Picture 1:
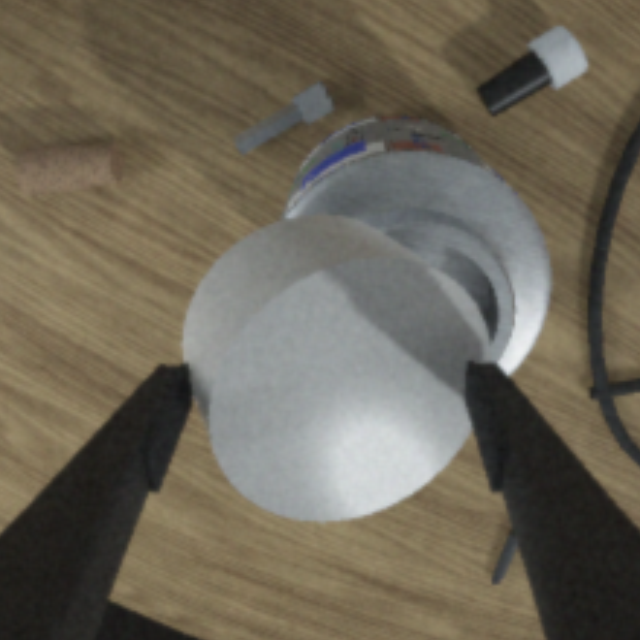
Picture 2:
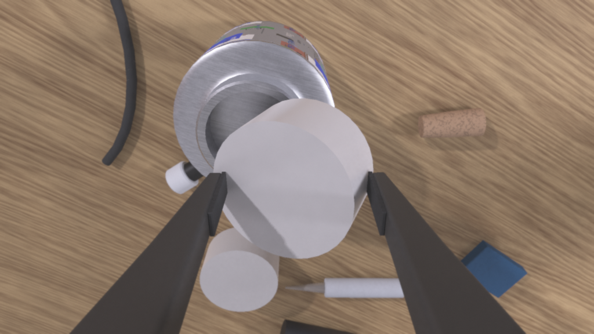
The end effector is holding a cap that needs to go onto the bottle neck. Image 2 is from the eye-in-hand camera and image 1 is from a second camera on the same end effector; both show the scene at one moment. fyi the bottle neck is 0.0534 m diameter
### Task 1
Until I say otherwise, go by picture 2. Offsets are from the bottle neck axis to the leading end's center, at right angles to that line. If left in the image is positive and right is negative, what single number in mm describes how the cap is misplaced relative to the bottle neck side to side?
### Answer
-26.5 mm

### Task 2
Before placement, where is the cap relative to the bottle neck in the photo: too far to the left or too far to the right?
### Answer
It's too far to the right.

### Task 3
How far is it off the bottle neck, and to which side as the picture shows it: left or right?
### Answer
26.5 mm to the right

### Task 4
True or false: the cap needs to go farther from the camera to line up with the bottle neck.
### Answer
False

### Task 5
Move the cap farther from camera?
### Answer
No

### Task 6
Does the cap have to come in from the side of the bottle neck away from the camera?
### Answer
Yes

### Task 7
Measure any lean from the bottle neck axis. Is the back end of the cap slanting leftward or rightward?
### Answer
It slants leftward.

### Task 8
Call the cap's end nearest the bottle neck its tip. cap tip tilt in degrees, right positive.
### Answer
22
